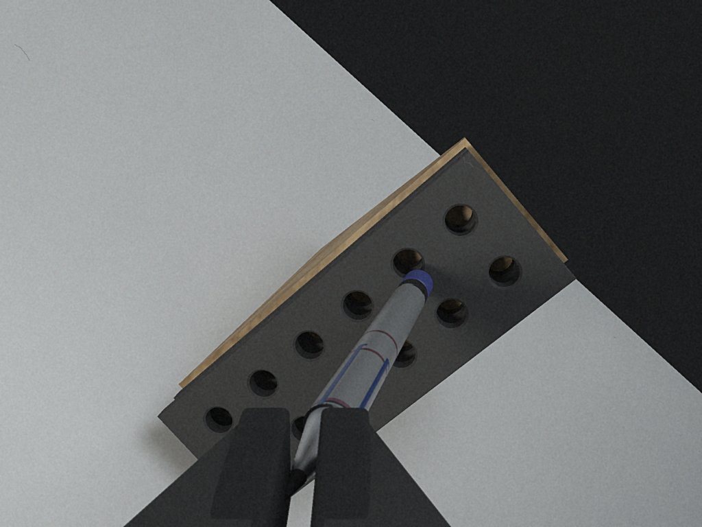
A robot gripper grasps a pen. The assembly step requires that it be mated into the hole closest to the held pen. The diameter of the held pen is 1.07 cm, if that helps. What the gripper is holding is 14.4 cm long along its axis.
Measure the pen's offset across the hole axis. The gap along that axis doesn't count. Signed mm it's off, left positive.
-4.2 mm

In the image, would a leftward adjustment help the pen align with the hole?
Yes

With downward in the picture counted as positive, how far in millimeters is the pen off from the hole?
+4.7 mm

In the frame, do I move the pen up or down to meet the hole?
up

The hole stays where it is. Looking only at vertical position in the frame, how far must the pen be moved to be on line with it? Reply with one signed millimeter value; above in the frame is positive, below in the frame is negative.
+4.7 mm

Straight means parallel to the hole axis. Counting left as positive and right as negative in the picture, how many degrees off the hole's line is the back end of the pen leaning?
7.6°

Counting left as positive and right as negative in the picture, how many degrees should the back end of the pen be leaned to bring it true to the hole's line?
-7.6°
